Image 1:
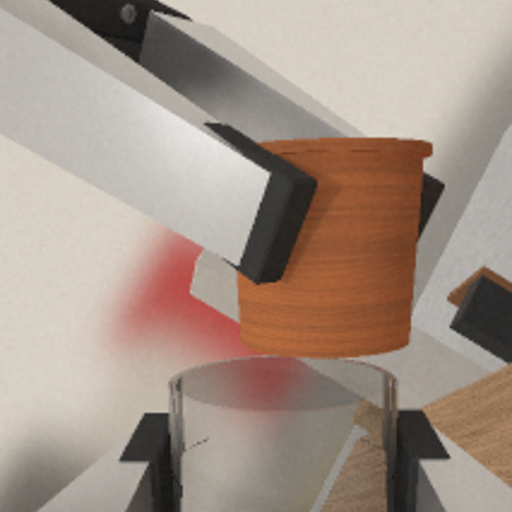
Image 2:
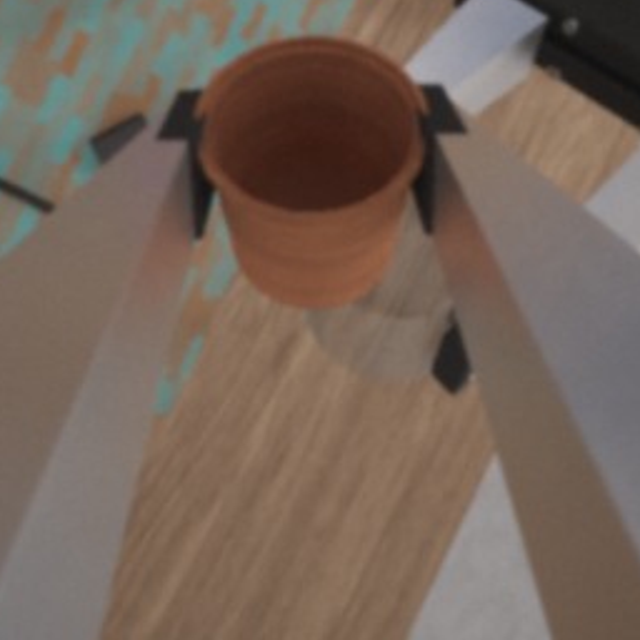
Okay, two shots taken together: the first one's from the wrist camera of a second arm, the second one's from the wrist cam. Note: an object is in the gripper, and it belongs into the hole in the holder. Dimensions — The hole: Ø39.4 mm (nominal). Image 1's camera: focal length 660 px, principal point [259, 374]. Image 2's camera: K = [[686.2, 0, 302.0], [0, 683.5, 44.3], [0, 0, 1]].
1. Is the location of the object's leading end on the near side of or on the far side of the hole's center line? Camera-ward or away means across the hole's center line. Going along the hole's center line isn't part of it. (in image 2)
Near side

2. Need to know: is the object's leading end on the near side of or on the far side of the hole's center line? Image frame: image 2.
Near side
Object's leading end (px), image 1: [324, 339]
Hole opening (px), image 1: [282, 379]
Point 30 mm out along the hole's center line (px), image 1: [279, 213]
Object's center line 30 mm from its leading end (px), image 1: [324, 189]
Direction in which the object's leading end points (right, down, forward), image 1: [0.02, 0.97, 0.24]
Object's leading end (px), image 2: [313, 229]
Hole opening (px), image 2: [395, 223]
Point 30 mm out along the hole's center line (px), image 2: [406, 139]
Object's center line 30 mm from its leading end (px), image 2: [311, 142]
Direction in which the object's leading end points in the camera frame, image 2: [0.02, 0.71, 0.70]
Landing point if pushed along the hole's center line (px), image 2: [313, 239]
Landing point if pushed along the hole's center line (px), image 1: [324, 359]
